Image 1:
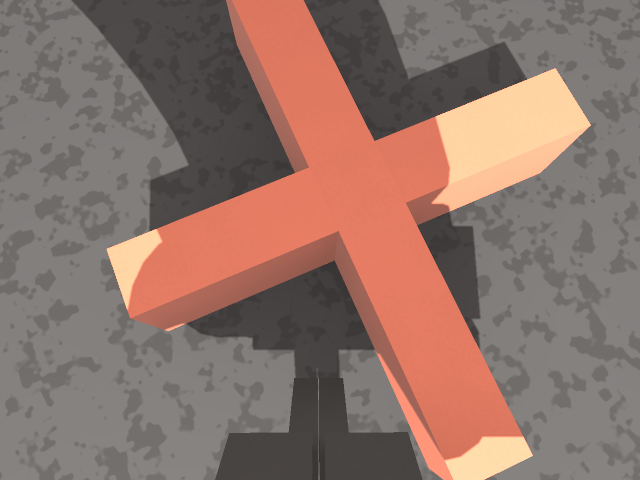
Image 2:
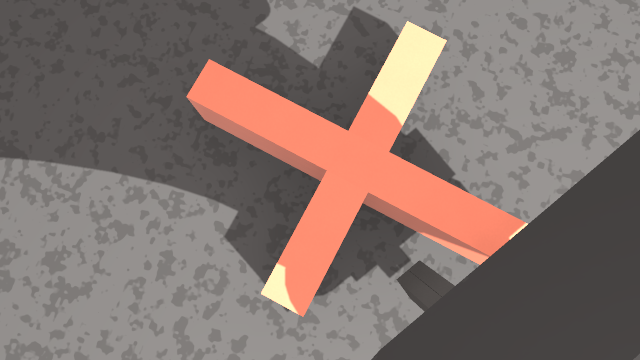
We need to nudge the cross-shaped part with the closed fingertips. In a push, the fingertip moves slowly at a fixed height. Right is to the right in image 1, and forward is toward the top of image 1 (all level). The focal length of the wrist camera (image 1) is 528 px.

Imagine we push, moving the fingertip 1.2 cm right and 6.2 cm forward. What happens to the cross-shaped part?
It slides along with almost no turn.

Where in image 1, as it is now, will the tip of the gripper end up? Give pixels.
[362, 168]

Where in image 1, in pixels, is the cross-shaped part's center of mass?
[352, 205]

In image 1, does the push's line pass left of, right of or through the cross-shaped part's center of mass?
Through it
